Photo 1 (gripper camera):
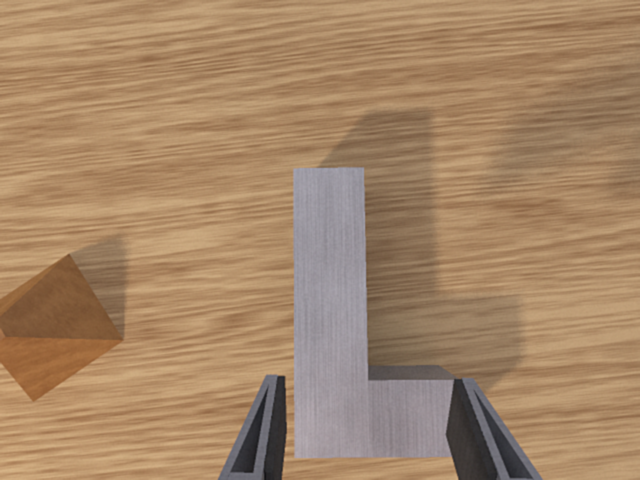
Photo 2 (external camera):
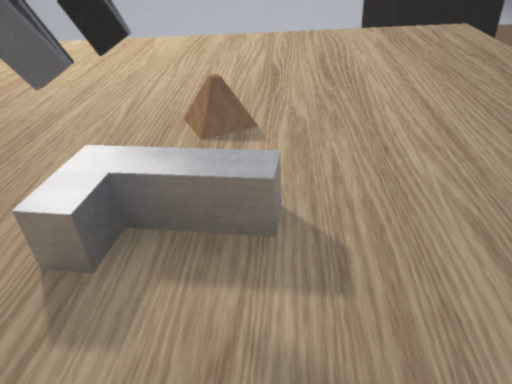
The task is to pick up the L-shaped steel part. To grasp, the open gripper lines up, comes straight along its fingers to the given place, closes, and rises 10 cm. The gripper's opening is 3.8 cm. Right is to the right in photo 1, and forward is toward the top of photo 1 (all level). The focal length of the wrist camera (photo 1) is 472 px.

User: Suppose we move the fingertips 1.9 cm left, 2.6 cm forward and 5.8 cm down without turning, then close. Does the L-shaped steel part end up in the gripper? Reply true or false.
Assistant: false

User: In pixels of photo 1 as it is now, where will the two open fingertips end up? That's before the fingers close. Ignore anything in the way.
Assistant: [247, 290] and [352, 292]
